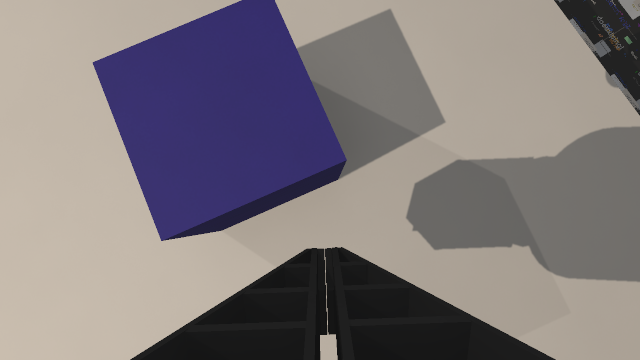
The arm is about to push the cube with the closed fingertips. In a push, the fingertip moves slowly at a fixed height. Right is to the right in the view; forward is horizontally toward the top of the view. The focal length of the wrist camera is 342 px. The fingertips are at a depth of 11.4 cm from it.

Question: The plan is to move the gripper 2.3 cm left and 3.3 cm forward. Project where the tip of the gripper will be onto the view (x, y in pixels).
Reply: (258, 170)

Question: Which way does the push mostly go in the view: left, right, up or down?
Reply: up

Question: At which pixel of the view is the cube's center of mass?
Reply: (240, 133)

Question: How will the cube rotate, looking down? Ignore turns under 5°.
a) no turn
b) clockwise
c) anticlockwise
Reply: a

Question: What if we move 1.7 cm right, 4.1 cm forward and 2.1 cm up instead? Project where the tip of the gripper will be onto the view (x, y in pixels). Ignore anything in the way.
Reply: (387, 133)

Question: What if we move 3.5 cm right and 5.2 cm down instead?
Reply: (397, 251)

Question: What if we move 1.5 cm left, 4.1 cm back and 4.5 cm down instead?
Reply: (291, 344)

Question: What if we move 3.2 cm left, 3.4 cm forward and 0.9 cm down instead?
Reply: (237, 170)

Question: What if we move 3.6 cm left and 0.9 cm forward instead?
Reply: (220, 241)

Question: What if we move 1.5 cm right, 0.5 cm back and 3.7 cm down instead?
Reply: (357, 265)

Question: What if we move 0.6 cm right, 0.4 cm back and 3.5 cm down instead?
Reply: (339, 263)

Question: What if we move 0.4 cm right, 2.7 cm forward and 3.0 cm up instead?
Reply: (341, 179)
